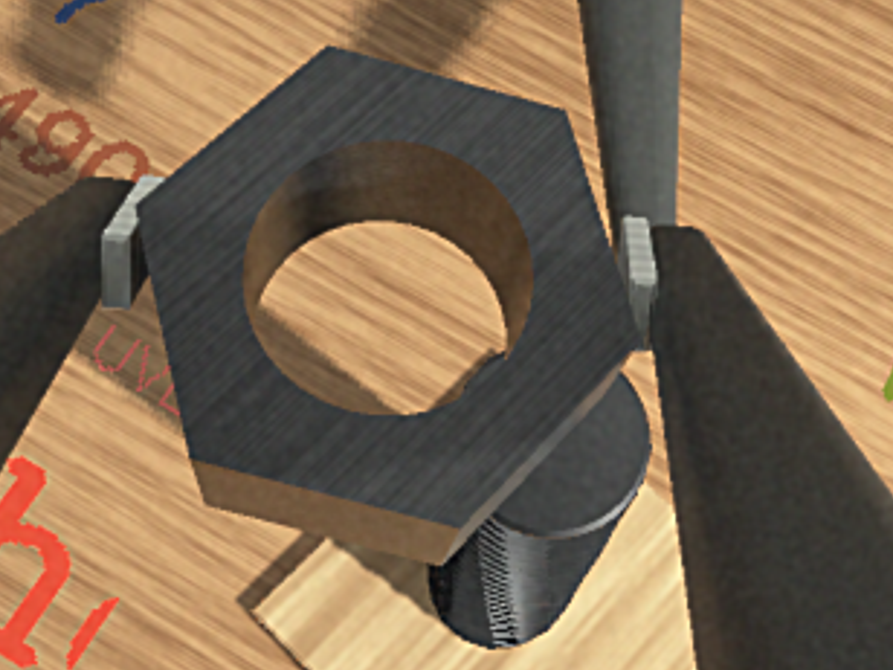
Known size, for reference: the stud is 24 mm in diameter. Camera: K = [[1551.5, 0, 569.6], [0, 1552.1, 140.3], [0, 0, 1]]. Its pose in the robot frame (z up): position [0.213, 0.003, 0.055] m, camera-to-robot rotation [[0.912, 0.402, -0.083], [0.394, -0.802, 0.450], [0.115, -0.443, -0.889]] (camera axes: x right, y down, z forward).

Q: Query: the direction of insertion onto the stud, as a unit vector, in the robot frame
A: [0.00, 0.00, -1.00]
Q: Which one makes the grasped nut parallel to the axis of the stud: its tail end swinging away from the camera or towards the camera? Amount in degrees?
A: 2° away
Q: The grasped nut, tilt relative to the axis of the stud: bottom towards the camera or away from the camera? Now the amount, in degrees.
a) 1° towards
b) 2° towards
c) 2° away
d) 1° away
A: c
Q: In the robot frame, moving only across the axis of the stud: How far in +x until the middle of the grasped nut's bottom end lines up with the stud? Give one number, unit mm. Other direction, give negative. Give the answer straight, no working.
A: 18.4
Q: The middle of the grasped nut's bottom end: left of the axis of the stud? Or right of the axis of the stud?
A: Left
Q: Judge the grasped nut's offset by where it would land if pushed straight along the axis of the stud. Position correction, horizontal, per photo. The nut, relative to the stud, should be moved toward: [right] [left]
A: Right
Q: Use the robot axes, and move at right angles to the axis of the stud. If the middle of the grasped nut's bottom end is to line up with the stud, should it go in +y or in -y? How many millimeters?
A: 7.2 mm +y
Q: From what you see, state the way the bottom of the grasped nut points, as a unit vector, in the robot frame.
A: [-0.05, 0.03, -1.00]
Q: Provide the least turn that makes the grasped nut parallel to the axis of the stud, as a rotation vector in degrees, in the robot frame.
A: [-2, -3, 0]
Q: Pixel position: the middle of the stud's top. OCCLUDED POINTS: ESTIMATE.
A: (552, 435)
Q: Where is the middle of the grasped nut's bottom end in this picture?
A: (380, 340)
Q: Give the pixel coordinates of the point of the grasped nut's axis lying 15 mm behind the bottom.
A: (387, 292)
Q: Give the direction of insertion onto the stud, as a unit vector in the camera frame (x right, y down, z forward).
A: [-0.11, 0.44, 0.89]
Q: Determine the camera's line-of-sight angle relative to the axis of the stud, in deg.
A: 17
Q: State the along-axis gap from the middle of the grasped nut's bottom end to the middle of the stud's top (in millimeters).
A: 28.6
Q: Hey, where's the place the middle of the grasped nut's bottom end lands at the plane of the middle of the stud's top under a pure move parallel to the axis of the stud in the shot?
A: (378, 423)
